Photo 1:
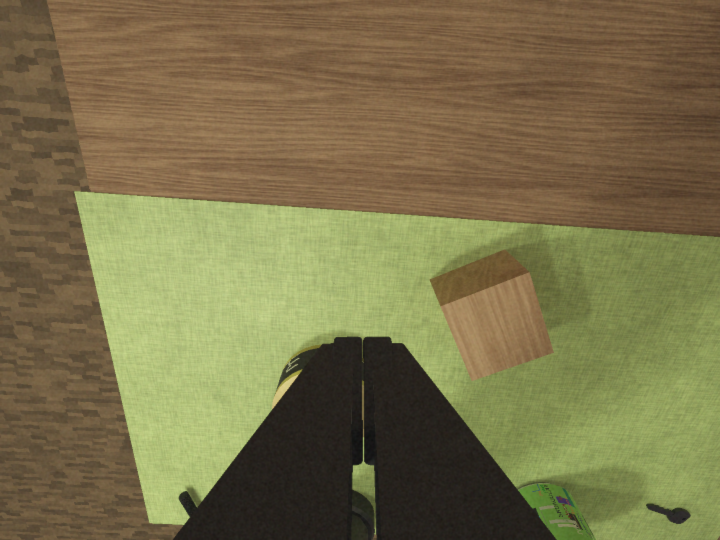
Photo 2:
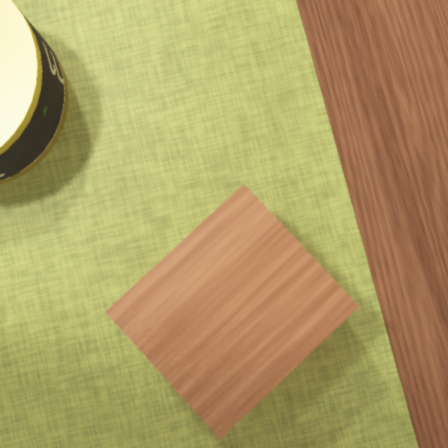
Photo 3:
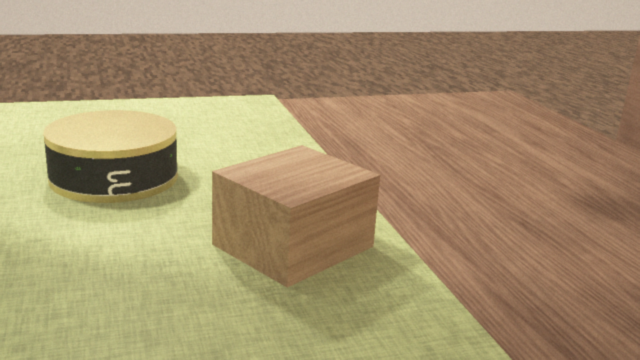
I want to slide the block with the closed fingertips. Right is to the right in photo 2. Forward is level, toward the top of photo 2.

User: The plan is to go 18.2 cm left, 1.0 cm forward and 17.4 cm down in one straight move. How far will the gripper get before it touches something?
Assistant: About 22.3 cm
